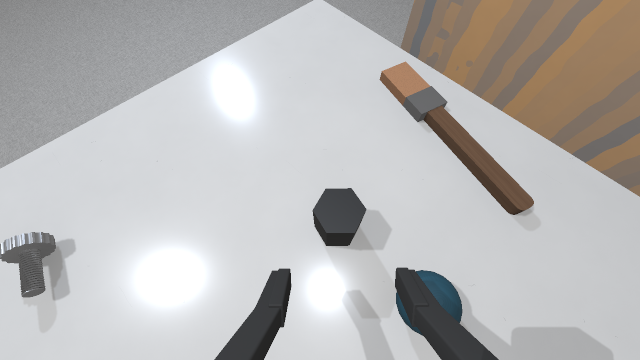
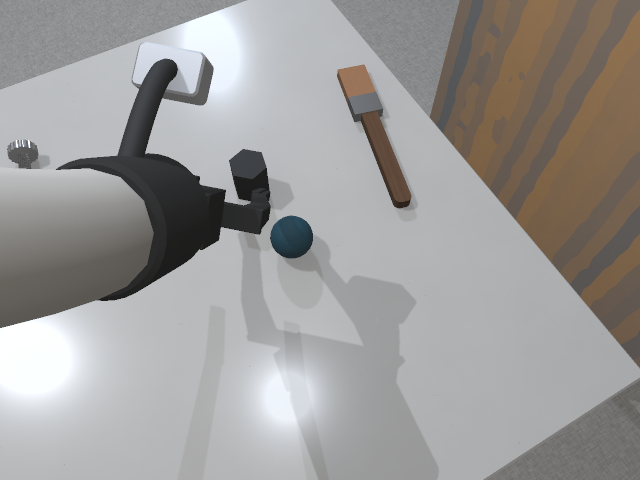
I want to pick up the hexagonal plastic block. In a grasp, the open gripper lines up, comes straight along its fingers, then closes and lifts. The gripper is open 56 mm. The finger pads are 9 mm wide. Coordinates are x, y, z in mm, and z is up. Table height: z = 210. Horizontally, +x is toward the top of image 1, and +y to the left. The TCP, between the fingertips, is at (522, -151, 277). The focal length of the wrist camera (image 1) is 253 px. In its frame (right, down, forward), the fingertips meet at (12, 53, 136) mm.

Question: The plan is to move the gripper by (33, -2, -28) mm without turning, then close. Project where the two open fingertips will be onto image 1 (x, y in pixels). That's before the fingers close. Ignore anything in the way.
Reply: (301, 231) and (382, 230)

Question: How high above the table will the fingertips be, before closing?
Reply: 39 mm

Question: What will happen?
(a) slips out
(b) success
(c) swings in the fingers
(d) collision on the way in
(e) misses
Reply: a

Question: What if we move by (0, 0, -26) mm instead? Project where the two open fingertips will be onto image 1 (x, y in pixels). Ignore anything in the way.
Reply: (296, 281) and (384, 281)

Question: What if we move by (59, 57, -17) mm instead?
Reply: (217, 191) and (296, 191)

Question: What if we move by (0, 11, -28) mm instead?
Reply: (279, 282) and (366, 281)
